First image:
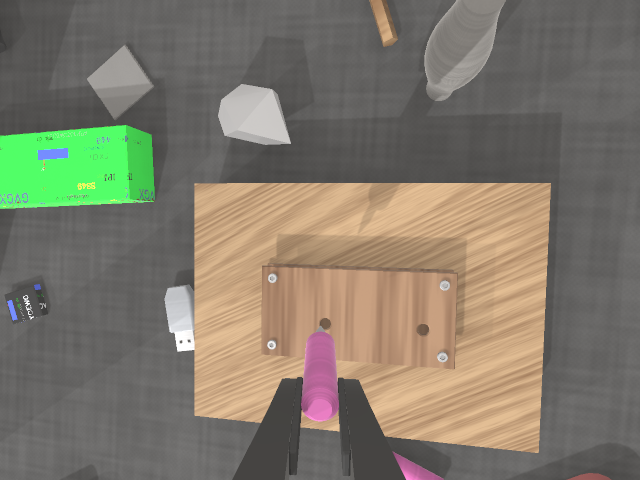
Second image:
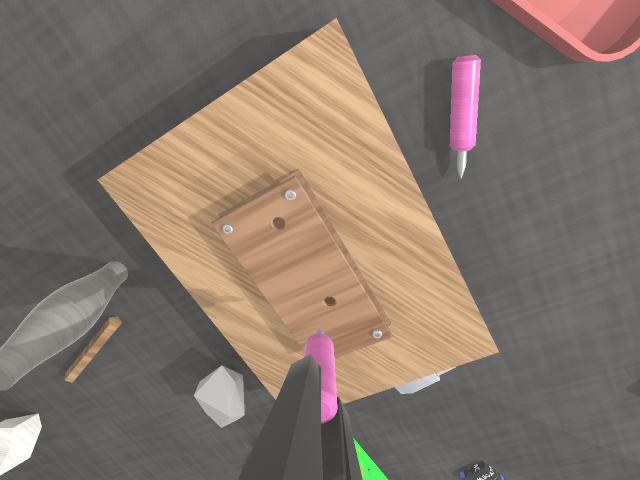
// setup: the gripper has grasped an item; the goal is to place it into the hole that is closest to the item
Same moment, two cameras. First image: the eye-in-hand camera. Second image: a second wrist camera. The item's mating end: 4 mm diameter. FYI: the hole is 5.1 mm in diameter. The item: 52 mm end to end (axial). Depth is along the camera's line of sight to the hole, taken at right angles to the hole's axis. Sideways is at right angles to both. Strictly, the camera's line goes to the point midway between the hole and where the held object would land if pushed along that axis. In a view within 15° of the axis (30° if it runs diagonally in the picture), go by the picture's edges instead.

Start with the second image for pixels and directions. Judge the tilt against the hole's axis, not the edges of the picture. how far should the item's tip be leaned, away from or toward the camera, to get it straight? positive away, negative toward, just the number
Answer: -13°

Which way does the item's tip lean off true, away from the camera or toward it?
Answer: Away

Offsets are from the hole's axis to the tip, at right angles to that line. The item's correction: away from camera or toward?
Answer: Toward the camera.

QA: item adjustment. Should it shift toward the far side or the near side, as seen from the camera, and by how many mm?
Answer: Near side, 1.8 mm

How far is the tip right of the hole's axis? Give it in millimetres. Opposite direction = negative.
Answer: -3.1

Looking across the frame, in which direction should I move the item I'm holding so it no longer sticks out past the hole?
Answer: To the right.

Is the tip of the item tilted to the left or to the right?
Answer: The tip is tilted to the left.

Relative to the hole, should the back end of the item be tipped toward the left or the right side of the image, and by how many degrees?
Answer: Toward the left side, 3 degrees

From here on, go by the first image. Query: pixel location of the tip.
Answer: [320, 326]

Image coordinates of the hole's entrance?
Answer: [325, 323]

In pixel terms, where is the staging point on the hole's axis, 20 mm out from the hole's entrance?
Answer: [318, 337]

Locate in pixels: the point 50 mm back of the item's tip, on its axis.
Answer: [320, 406]

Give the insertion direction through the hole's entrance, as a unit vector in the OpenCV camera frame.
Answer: [0.16, -0.04, 0.99]

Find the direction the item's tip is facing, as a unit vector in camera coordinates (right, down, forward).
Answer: [0.02, -0.22, 0.98]

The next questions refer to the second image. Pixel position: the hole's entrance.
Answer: [329, 302]

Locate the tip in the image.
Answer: [319, 328]

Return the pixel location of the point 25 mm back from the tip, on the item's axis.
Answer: [319, 360]

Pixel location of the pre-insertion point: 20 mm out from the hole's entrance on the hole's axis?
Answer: [326, 330]

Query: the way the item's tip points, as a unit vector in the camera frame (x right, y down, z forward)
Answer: [0.02, -0.22, 0.98]

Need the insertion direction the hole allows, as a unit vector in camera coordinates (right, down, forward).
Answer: [0.10, -0.42, 0.90]

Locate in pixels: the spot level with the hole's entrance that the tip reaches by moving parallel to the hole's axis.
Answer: [322, 304]

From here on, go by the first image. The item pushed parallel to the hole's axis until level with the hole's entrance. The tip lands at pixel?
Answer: [326, 316]
